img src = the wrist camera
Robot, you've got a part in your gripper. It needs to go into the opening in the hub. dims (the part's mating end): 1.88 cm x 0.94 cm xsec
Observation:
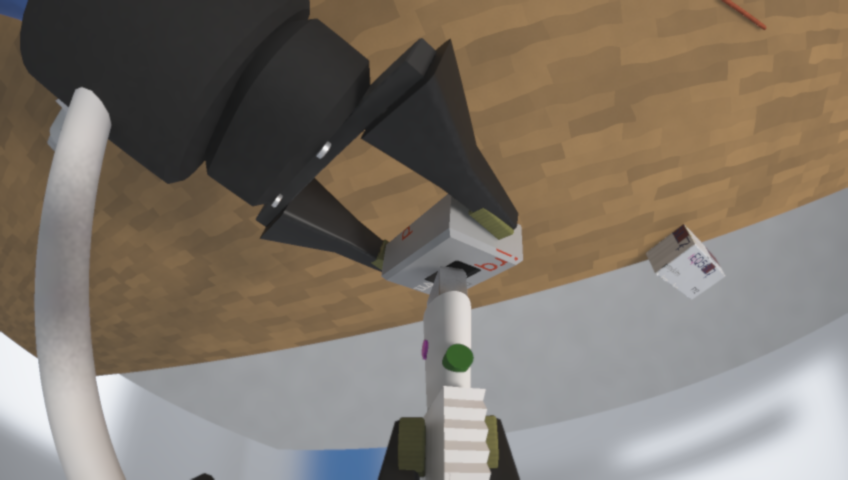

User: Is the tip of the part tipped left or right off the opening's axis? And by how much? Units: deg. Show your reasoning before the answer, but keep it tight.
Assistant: Tip at (445, 282)
50 mm back along its center line: (448, 417)
If it were straight, that would be at (435, 425)
The difference has a component of 11.5 px right
At about 3.36 px/mm, that's 11.5 / 3.36 = 3.4 mm
Its tail end leans asin(3.4 / 50) = 4° that way, so its tip points left
=> 4° left
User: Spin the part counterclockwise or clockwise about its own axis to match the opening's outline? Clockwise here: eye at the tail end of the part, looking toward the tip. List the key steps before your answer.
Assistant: Across its tip, its midline runs from (434, 280) to (456, 283)
Matched to the opening, that would run from (436, 278) to (454, 286)
So it's rolled about 22° counterclockwise
=> clockwise
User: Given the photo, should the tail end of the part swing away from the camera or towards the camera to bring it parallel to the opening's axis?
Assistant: away
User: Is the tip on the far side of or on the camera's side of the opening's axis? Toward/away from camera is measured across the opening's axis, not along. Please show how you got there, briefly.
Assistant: Tip at (445, 282), opening at (451, 275)
Gap along the axis ≈ 3.9 mm
Pushed straight in, it lands at (446, 272)
Its miss has a component of 2.2 px towards the camera
Scale that way ≈ 1.21 px/mm
Offset = 2.2 / 1.21 = 1.8 mm
=> camera's side
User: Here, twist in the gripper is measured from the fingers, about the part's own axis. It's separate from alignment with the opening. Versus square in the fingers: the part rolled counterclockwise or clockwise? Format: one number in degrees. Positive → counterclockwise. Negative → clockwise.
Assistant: -15
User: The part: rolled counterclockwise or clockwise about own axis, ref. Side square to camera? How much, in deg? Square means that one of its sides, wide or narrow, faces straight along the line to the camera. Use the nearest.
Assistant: 15° clockwise
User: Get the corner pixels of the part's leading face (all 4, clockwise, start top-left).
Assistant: (440, 265), (462, 269), (450, 296), (429, 294)
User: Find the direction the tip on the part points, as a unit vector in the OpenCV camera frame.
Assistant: [0.01, -0.71, 0.70]
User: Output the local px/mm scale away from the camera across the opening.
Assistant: 1.2
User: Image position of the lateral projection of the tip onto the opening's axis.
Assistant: (451, 284)
